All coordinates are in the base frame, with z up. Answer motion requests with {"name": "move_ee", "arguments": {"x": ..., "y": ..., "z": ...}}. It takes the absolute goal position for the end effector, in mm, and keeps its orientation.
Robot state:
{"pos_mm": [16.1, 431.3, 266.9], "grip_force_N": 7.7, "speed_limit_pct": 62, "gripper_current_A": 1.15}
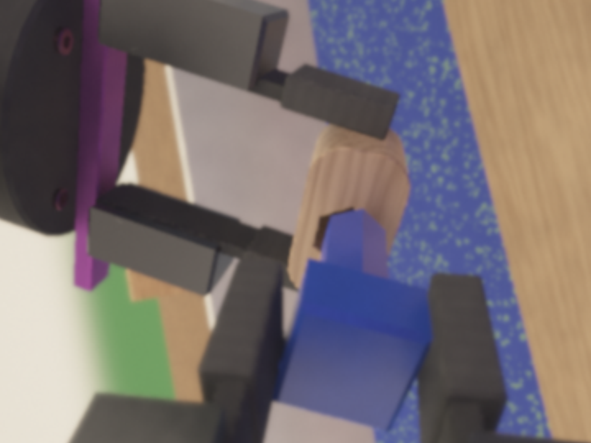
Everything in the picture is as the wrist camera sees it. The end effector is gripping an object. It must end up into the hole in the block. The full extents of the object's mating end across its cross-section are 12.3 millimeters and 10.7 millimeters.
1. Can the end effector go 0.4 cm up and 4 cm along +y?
{"name": "move_ee", "arguments": {"x": 16.1, "y": 471.3, "z": 270.9}}
